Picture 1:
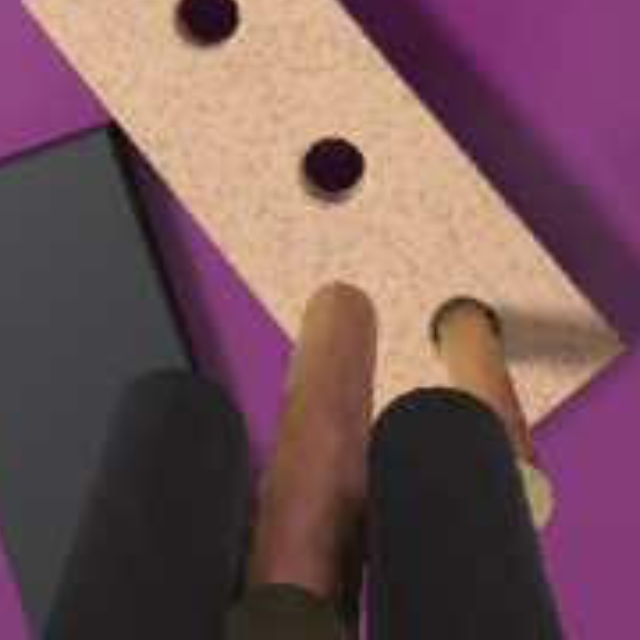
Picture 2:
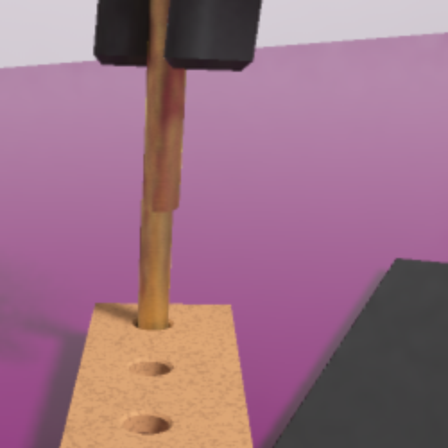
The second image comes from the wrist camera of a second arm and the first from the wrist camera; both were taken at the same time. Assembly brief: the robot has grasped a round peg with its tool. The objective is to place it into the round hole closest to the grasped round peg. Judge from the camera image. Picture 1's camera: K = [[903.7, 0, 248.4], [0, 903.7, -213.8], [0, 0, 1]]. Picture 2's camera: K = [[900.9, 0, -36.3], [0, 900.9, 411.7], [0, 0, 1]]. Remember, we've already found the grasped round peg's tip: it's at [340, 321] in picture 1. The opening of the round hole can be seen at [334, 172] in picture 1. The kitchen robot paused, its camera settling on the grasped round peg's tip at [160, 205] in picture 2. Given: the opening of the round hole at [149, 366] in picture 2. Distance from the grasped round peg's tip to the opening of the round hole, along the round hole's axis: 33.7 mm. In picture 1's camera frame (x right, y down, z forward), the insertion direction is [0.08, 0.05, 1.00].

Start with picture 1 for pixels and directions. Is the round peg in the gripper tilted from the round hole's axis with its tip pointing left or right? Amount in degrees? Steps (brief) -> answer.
Tip at [340, 321]
30 mm back along its center line: [308, 527]
If it were straight, that would be at [353, 583]
The difference has a component of 42.3 px left
At about 16.14 px/mm, that's 42.3 / 16.14 = 2.6 mm
Its rear end leans asin(2.6 / 30) = 5° that way, so its tip points right
=> right, 5°
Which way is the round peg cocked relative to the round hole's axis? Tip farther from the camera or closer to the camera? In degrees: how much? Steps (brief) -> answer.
If it were straight, the round peg would be seen about 28° from end-on
It's seen about 22° from end-on
Its rear end leans 28 - 22 = 6° closer to the camera, so its tip points farther from the camera
=> farther, 6°
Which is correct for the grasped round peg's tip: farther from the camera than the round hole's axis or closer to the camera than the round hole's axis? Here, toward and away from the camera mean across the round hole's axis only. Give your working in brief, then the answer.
Picture 1: tip at [340, 321], round hole at [334, 172]
Picture 2: tip at [160, 205], round hole at [149, 366]
Let g be the gap along the axis, d the offset away from picture 1's camera, and s the offset to the right in picture 1
s ≈ -0.1 mm
In picture 1 it looks 13.0 mm out along the axis: 0.34 g + 0.94 d = 13.0
In picture 2 it looks 31.4 mm out along the axis: 0.92 g + 0.31 d + 0.25 s = 31.4
Solving: g = 33.6 mm, d = 1.7 mm
=> farther
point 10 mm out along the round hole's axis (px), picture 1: [336, 203]
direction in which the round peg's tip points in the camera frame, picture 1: [0.17, 0.15, 0.97]
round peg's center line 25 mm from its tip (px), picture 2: [166, 72]
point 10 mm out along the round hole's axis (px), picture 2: [151, 322]
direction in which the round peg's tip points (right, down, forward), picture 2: [0.08, 0.83, 0.55]
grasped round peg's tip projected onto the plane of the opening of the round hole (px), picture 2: [154, 364]
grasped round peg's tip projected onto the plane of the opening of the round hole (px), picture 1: [334, 183]
